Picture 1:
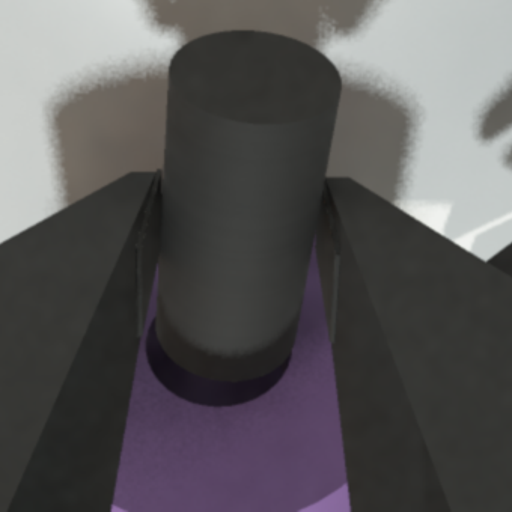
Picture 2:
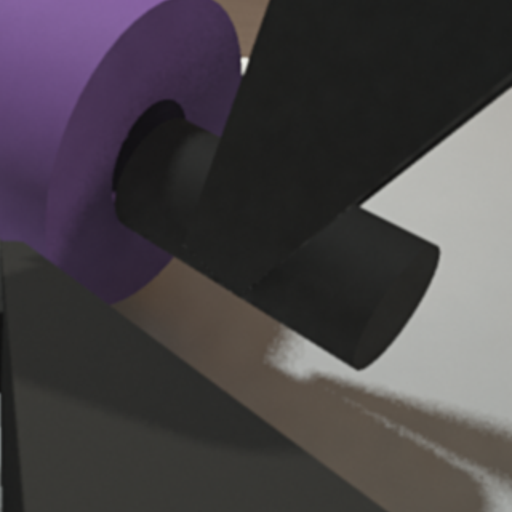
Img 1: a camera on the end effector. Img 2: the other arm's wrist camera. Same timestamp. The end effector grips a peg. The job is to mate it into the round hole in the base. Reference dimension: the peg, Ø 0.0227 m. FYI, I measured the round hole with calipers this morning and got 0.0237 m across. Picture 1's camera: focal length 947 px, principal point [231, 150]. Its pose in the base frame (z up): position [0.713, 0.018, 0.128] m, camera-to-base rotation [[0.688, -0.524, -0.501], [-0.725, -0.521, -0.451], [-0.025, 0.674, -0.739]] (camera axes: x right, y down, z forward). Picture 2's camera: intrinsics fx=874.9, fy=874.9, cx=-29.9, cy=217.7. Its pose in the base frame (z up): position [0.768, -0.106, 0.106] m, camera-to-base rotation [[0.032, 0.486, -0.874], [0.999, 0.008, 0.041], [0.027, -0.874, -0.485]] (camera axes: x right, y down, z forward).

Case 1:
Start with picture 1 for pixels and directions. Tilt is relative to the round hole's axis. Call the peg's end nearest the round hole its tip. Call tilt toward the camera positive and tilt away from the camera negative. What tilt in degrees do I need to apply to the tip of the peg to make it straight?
-5°

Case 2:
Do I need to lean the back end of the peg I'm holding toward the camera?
Yes.

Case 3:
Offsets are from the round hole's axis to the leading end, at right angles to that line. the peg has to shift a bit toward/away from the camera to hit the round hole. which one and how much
toward, 2 mm

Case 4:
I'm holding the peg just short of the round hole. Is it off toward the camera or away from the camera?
It's off away from the camera.

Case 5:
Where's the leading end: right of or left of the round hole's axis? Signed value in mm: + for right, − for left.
1

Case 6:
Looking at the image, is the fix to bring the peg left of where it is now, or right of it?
The fix is to bring it left.

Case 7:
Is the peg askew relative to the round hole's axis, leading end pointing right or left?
left

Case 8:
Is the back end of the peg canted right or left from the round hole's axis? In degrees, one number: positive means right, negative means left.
4
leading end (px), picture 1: [226, 325]
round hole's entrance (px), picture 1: [219, 342]
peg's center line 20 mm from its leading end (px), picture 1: [237, 232]
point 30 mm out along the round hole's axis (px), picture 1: [219, 213]
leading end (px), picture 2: [156, 174]
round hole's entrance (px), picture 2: [150, 159]
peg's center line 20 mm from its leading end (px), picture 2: [245, 224]
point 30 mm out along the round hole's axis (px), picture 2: [298, 217]
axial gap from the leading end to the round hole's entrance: 2 mm
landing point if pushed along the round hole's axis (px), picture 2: [146, 170]
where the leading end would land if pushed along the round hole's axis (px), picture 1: [226, 334]

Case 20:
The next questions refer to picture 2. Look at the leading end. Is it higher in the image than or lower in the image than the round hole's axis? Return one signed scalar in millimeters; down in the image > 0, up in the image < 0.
2

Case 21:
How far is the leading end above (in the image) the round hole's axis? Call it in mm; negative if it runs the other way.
-2
